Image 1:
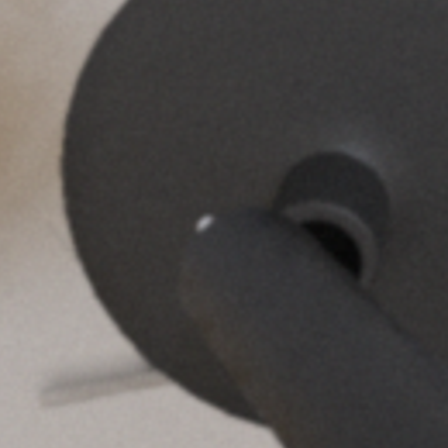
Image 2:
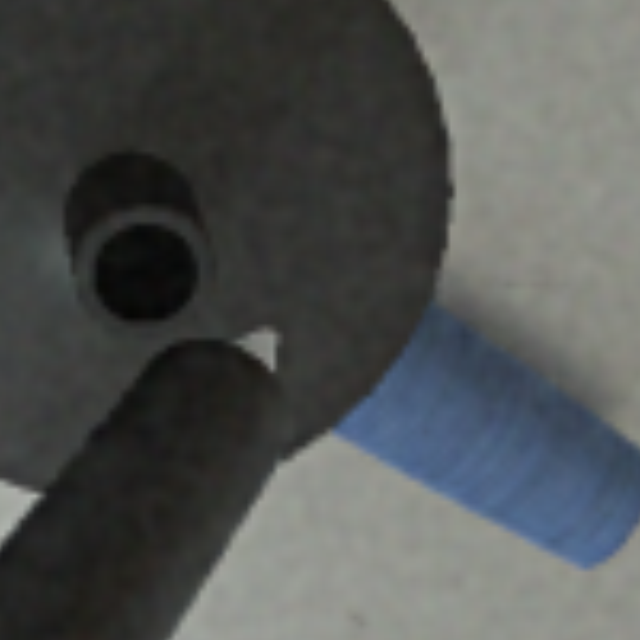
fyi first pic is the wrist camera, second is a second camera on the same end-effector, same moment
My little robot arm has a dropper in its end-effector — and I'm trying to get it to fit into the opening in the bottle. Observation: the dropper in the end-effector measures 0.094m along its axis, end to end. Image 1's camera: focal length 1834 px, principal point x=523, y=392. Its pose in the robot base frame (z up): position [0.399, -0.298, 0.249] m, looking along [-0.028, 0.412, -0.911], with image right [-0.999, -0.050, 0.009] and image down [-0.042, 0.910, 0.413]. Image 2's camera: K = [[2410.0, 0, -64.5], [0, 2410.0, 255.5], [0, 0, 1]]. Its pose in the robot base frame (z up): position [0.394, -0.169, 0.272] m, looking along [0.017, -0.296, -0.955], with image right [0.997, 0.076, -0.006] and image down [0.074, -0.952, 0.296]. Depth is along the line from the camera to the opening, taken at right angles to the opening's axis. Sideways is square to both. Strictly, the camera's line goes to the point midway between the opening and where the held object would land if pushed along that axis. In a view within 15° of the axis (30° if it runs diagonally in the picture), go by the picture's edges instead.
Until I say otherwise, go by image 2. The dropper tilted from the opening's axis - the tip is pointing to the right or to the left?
right
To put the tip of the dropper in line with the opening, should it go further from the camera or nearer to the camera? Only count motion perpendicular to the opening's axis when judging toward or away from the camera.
nearer
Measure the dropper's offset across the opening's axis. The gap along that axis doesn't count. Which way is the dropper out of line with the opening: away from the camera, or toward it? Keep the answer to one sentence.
It is out of line away from the camera.
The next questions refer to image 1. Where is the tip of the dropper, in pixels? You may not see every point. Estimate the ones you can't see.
x=207, y=226
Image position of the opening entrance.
x=318, y=262
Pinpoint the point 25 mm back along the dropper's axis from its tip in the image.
x=269, y=299
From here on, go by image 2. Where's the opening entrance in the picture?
x=145, y=274
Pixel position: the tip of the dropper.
x=266, y=337
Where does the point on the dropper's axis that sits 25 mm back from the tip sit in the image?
x=187, y=449
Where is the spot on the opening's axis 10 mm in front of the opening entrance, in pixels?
x=154, y=310
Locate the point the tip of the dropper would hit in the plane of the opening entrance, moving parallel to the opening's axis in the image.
x=263, y=328
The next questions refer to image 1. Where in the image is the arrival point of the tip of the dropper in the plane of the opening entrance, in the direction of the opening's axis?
x=211, y=218
